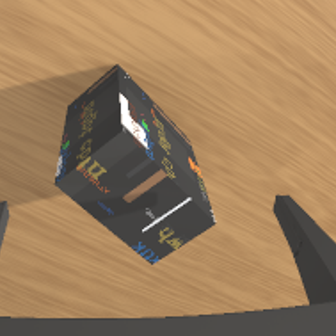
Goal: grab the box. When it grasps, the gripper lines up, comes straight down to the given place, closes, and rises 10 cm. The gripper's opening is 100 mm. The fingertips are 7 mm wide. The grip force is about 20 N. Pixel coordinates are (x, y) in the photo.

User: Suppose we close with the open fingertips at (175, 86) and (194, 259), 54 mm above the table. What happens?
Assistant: It slips out of the fingers as they lift.
